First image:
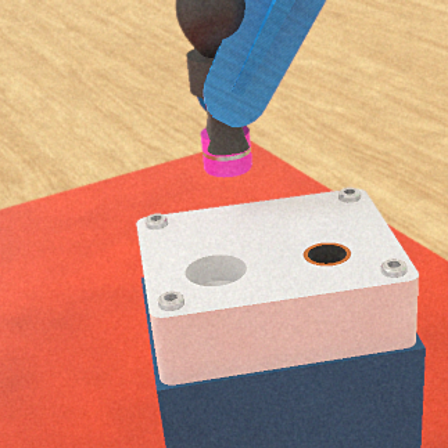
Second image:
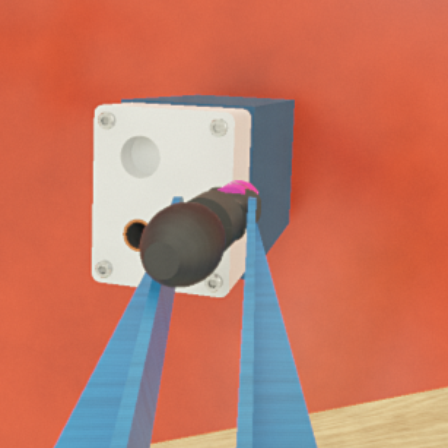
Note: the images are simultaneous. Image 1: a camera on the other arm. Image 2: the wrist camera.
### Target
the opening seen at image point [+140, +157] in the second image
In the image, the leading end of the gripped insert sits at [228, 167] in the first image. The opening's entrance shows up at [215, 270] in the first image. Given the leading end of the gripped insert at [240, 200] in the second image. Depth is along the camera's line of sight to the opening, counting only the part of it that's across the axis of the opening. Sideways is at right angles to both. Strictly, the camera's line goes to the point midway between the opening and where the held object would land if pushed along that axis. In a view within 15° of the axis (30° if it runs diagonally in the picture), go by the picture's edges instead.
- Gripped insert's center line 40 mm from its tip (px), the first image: [215, 26]
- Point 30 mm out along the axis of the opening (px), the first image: [204, 160]
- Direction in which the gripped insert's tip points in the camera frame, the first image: [0.06, 0.82, 0.56]
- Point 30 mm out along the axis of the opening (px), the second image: [90, 171]
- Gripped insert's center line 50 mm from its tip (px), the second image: [174, 250]
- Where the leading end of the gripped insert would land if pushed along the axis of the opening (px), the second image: [248, 194]
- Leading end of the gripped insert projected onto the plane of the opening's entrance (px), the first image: [230, 196]
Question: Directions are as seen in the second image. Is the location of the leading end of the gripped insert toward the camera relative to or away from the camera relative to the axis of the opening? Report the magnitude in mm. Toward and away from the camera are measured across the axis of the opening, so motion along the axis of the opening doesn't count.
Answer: Toward, 31.7 mm
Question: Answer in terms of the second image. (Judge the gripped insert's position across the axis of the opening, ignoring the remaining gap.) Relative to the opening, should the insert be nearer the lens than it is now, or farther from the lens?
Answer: Farther
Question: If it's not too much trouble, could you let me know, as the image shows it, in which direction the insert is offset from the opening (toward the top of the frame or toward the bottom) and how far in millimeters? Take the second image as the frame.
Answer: Toward the bottom of the frame, 28.0 mm
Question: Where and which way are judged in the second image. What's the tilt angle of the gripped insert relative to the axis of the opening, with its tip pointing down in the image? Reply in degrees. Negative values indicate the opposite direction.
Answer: 0
